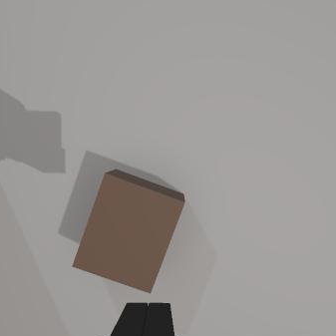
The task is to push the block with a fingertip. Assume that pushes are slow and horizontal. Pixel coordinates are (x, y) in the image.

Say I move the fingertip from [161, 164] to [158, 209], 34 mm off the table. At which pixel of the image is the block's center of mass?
[132, 227]

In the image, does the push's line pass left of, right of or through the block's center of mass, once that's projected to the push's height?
Right of it

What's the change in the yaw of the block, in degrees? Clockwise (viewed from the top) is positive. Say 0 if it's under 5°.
12
